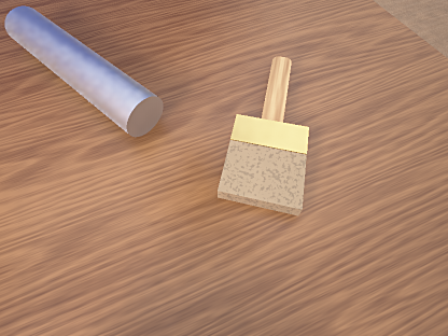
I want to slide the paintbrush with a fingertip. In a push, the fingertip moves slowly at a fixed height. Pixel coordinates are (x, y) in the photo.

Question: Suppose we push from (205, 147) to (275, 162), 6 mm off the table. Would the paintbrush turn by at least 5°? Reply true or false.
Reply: true
